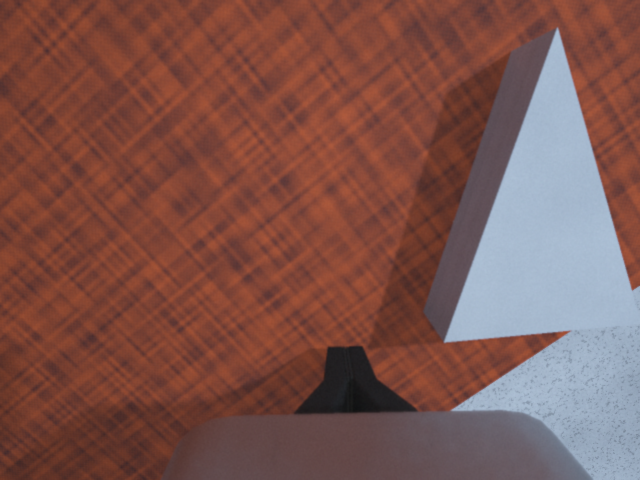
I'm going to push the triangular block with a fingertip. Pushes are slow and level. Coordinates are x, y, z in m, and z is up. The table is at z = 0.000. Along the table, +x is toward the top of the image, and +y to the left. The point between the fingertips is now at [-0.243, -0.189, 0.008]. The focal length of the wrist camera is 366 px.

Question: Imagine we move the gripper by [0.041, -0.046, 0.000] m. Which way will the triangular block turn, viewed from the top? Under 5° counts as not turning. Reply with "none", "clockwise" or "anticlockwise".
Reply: anticlockwise

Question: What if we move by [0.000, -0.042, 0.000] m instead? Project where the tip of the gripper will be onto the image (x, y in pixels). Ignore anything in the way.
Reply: [457, 369]
